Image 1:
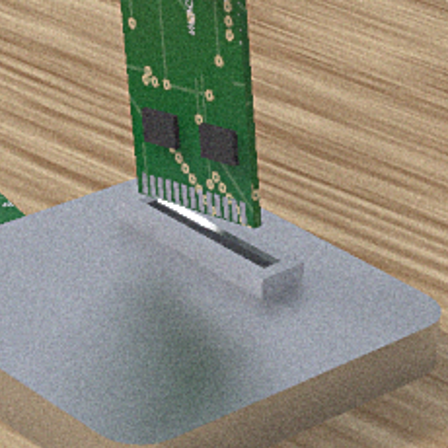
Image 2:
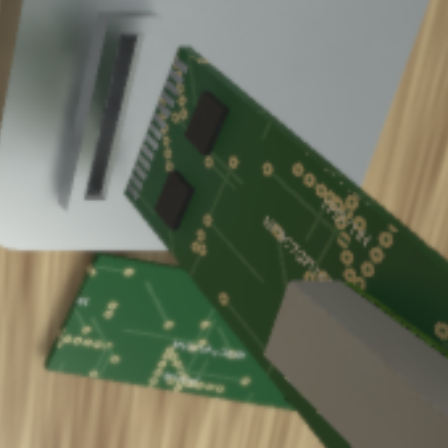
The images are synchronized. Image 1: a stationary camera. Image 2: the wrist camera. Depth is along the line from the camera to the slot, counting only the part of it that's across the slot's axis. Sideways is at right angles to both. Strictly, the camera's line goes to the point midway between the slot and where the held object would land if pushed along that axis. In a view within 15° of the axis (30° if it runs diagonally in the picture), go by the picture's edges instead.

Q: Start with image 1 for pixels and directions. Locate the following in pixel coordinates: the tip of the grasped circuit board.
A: (198, 209)
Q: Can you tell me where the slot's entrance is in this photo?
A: (208, 229)
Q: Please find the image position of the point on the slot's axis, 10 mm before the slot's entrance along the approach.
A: (210, 173)
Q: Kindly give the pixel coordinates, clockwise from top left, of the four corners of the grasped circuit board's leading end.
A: (138, 193), (145, 191), (261, 226), (254, 229)
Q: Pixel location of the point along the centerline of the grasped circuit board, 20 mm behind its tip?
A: (188, 87)
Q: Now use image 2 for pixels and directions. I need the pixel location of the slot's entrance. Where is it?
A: (113, 119)
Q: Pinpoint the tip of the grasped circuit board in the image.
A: (154, 123)
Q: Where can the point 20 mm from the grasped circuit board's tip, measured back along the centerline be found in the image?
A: (224, 196)
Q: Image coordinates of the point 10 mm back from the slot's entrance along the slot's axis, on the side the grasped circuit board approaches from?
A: (145, 142)
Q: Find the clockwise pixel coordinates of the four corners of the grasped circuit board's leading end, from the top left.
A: (178, 45), (188, 45), (132, 193), (123, 193)
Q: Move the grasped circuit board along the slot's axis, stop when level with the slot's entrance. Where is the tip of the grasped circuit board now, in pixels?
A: (136, 111)
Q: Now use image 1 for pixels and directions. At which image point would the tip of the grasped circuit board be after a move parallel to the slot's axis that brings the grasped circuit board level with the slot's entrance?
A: (197, 239)
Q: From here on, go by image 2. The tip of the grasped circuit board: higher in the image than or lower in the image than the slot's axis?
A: Higher
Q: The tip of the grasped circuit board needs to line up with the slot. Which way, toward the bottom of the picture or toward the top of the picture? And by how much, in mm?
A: 3 mm down
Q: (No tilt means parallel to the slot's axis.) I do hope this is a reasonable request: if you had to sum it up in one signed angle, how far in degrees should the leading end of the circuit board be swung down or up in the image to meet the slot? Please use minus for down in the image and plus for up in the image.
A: -8°
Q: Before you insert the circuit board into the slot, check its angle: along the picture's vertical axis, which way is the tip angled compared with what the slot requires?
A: Up
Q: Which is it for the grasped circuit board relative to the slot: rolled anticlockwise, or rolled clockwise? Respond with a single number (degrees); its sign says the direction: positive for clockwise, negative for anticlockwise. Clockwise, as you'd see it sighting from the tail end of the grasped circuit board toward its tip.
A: 0
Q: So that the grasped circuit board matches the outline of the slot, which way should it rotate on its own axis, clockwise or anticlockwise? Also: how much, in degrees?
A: 0 degrees
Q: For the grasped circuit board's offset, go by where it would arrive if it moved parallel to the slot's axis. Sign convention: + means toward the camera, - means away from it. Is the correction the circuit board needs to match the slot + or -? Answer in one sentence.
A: The correction is +.
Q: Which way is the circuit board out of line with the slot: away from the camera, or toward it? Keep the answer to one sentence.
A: It is out of line away from the camera.
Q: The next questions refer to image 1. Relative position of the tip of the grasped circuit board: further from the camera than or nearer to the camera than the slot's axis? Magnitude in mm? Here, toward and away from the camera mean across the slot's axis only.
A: 4 mm nearer
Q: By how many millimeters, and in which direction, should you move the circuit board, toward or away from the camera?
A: 4 mm away from the camera
